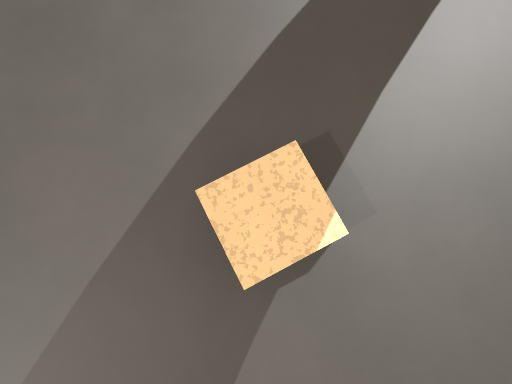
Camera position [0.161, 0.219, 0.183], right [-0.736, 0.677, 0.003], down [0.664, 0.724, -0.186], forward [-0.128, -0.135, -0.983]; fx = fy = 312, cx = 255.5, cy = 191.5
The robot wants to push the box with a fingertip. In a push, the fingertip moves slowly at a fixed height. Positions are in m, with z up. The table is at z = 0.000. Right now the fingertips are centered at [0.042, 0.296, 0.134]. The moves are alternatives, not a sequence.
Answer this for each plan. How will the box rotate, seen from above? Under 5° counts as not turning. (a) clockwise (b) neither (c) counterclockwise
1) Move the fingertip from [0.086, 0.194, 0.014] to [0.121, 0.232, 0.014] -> a
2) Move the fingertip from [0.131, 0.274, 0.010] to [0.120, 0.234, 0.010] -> c
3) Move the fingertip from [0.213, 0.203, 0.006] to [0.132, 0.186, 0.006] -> a
